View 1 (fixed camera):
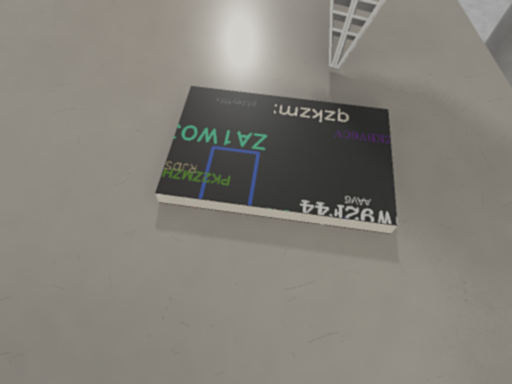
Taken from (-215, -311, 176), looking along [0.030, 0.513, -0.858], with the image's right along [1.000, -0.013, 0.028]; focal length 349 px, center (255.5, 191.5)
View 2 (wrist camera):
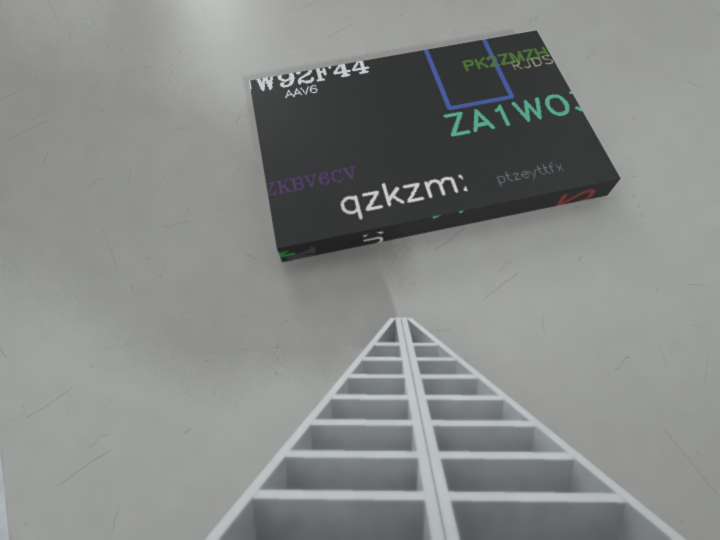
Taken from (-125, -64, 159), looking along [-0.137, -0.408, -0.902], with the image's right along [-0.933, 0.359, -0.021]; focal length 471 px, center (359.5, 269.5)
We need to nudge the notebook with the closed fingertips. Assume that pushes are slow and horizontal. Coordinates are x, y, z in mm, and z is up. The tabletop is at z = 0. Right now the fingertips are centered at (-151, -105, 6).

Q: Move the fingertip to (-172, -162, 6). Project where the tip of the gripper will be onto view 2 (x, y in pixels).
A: (391, 186)

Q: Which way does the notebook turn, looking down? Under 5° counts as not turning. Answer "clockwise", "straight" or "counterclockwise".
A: clockwise

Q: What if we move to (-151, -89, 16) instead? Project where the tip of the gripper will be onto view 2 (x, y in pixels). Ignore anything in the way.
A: (422, 372)

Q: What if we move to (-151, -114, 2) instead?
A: (389, 315)

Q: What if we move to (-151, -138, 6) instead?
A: (363, 254)

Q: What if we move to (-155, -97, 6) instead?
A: (419, 352)

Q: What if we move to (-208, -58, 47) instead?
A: (711, 378)
